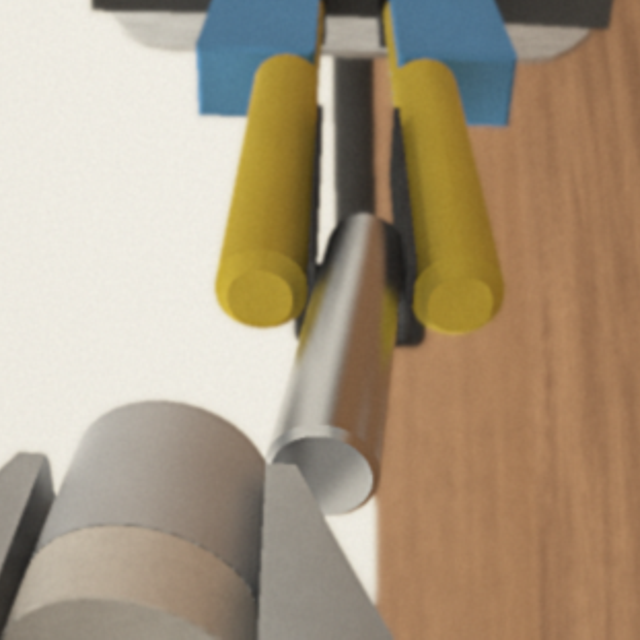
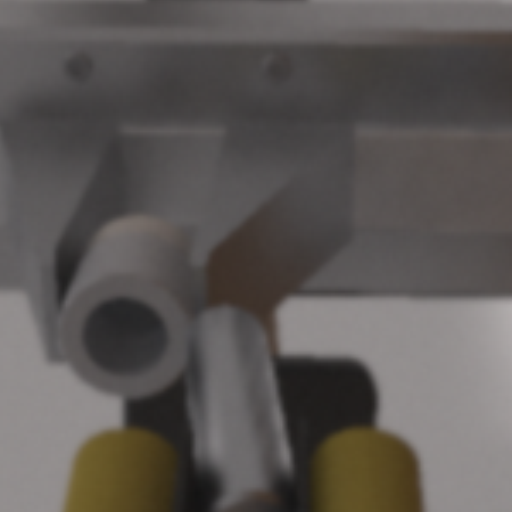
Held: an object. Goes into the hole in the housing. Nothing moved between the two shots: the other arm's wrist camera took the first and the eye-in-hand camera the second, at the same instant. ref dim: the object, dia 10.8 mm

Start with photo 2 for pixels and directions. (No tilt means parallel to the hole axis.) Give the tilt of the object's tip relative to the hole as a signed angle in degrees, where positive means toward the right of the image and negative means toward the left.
-6°
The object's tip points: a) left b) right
a
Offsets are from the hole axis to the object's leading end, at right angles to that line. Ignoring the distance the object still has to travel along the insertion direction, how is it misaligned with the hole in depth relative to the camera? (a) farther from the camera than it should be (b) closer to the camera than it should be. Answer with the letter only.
b
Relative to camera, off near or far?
Near
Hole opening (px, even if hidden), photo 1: [171, 480]
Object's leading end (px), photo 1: [320, 477]
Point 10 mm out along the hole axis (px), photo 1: [186, 417]
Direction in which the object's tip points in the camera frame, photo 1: [-0.11, 0.31, -0.94]
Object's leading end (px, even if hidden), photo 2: [224, 342]
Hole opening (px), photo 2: [125, 337]
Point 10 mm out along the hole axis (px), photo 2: [116, 368]
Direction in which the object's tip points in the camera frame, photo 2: [-0.10, -0.46, 0.88]
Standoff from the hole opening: 2 mm
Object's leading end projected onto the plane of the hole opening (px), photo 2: [225, 337]
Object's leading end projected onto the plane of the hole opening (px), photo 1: [320, 488]
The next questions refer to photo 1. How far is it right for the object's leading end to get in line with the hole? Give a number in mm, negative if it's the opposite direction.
-13
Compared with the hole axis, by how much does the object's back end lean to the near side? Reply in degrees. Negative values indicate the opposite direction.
1
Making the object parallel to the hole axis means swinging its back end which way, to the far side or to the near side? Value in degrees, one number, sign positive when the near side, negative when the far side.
-1
